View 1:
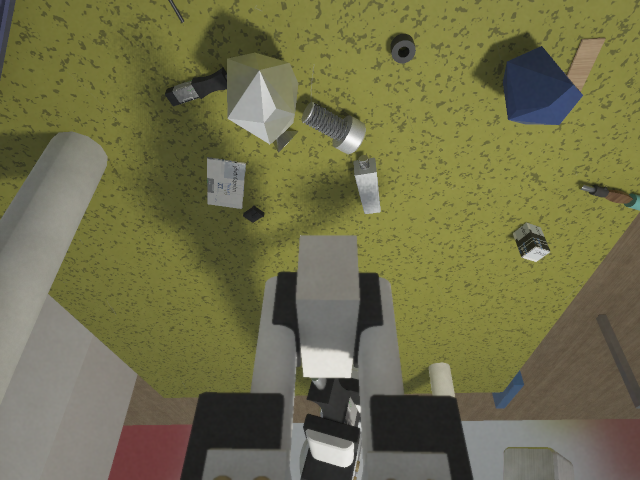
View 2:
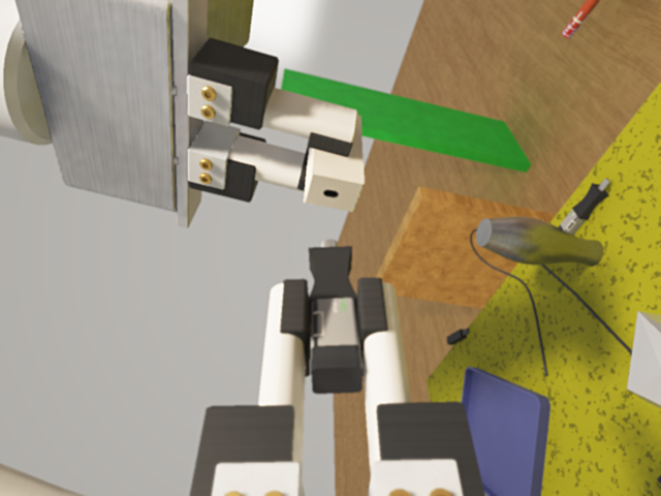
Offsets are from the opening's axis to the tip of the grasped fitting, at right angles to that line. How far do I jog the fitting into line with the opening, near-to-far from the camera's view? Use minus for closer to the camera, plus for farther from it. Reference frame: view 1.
-1.2 mm
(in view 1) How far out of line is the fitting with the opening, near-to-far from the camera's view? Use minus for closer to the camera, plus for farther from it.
+1.2 mm
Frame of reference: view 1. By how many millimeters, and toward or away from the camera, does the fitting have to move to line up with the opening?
1.2 mm toward the camera.
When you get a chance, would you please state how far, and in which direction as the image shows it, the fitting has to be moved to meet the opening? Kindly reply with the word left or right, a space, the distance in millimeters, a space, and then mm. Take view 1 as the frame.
right 4.2 mm
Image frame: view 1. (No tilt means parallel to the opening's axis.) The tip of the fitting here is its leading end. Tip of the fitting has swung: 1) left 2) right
1
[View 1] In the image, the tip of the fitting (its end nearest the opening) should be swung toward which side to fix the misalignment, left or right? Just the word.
right
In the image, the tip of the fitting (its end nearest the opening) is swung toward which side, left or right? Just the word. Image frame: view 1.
left
